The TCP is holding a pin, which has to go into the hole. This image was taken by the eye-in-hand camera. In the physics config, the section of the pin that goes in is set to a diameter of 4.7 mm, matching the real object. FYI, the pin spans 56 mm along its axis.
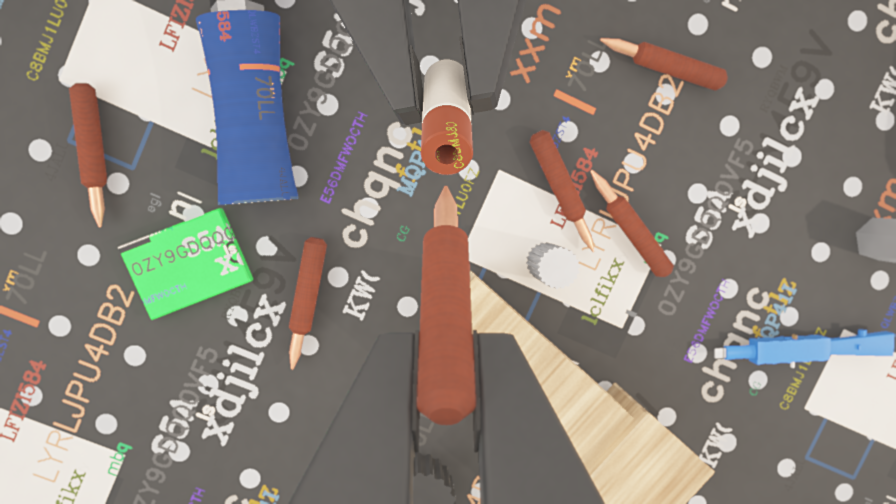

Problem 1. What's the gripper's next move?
It's lined up and straight, so push it straight in.
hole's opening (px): (446, 154)
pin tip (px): (445, 187)
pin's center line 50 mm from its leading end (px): (446, 382)
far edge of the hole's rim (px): (446, 164)
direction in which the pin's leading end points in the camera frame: [0.00, -0.69, 0.72]
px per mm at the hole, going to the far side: 3.6
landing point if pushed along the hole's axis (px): (445, 154)
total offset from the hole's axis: 0 mm
